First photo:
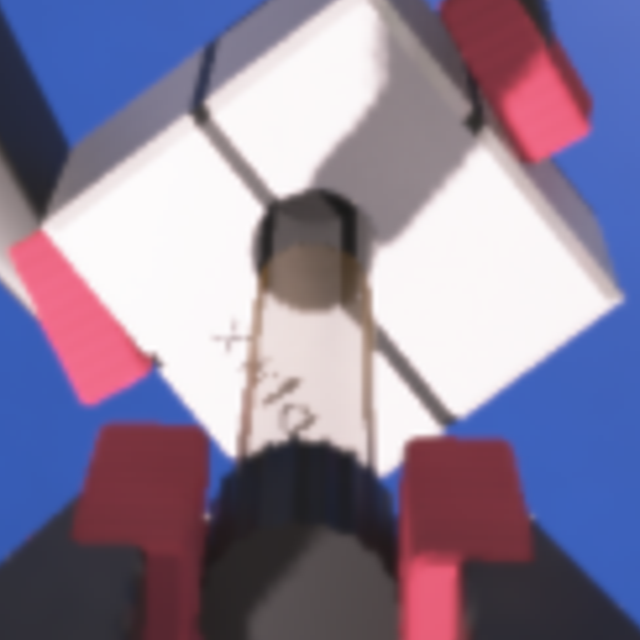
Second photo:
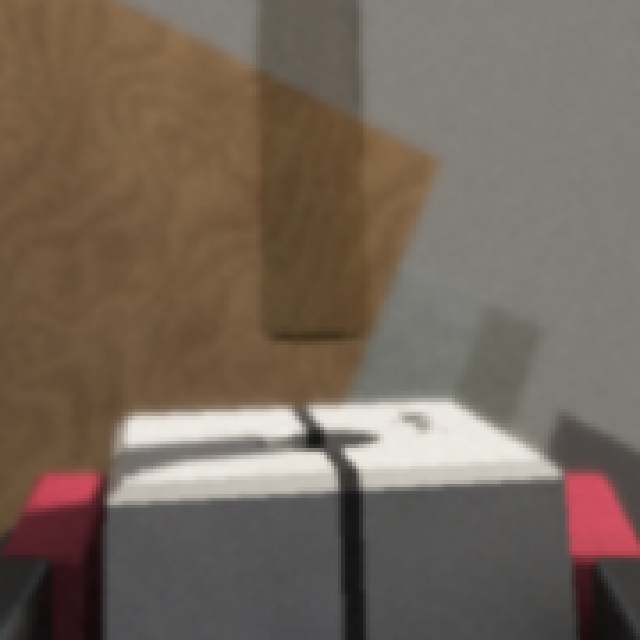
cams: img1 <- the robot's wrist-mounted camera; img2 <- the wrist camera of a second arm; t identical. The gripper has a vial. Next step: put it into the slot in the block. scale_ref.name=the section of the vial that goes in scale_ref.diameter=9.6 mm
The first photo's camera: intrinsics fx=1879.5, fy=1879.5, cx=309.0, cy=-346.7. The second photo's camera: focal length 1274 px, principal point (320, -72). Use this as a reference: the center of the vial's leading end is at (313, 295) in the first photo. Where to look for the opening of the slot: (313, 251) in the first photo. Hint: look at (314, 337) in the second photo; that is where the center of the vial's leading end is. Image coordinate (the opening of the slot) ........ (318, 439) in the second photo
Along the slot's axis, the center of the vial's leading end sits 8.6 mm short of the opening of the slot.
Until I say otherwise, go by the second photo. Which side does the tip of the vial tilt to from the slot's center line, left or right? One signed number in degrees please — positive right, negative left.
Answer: -0.3
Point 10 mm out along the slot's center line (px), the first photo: (312, 303)
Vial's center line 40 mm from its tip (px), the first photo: (300, 594)
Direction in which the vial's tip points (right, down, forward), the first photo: [0.02, -0.10, 0.99]
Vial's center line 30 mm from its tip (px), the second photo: (307, 5)
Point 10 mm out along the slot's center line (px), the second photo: (315, 320)
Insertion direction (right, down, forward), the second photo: [0.03, 0.98, -0.22]
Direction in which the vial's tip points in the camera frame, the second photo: [0.02, 0.98, -0.22]
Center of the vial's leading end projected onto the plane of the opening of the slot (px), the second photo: (317, 439)
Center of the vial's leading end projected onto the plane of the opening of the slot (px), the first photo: (315, 251)
